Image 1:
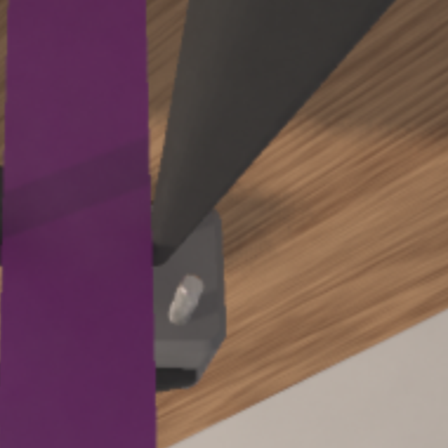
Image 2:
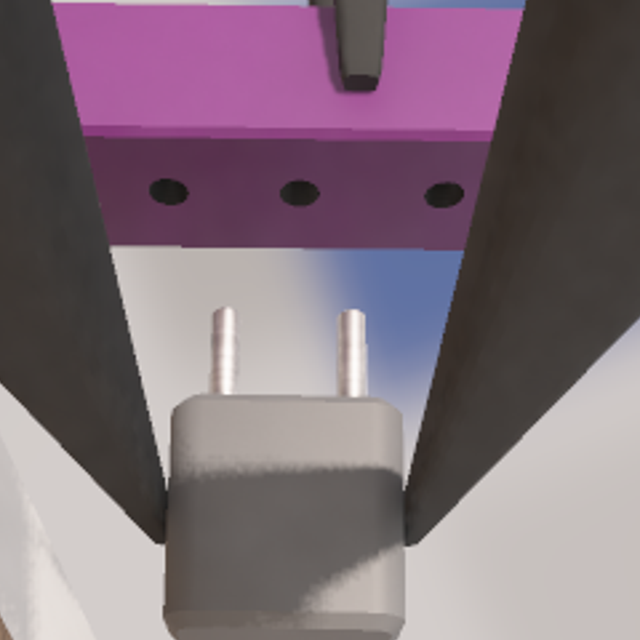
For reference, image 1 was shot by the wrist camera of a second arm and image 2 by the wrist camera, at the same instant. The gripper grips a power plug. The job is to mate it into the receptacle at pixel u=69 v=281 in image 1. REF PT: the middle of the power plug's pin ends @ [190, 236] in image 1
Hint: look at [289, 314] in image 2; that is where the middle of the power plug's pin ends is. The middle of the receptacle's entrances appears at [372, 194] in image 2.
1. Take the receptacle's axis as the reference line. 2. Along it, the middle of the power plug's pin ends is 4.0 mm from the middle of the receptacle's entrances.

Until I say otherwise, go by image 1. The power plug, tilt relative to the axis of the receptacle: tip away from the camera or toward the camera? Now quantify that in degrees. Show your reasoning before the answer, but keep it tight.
Tip at [190, 236]
50 mm back along its center line: [159, 322]
If it were straight, that would be at [159, 324]
The difference has a component of 1.8 px away from the camera
At about 3.95 px/mm, that's 1.8 / 3.95 = 0.5 mm
Its back end leans asin(0.5 / 50) = 1° that way, so its tip points toward the camera
Final answer: 1 degree toward
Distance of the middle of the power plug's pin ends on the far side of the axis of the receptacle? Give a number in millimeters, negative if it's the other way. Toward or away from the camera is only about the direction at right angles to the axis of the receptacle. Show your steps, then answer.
Image 1: tip at [190, 236], receptacle at [69, 281]
Image 2: tip at [289, 314], receptacle at [372, 194]
Let g be the gap along the axis, d the offset away from image 1's camera, and s the offset to the right in image 1
s ≈ 19.6 mm
In image 1 it looks -9.3 mm out along the axis: 0.37 g - 0.92 d + 0.16 s = -9.3
In image 2 it looks 15.9 mm out along the axis: 0.8 g + 0.07 d + 0.6 s = 15.9
Solving: g = 3.9 mm, d = 15.1 mm
Final answer: 15.1
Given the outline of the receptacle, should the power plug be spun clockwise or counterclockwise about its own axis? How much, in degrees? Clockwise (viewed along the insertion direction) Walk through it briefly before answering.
Across its tip, its midline runs from [179, 236] to [201, 236]
Matched to the receptacle, that would run from [179, 236] to [201, 236]
So it's rolled about 0°
Final answer: 0 degrees
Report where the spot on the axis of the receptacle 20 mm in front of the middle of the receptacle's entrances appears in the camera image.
[67, 319]
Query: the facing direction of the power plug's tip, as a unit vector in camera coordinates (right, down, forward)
[0.02, -0.26, -0.96]
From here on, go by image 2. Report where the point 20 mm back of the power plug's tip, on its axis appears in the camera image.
[287, 436]
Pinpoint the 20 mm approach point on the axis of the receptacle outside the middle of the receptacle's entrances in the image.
[374, 333]
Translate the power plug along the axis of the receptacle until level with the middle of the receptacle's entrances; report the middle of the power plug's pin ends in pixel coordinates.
[289, 290]
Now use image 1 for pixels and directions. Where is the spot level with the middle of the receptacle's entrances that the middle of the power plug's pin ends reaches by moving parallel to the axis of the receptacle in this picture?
[193, 226]
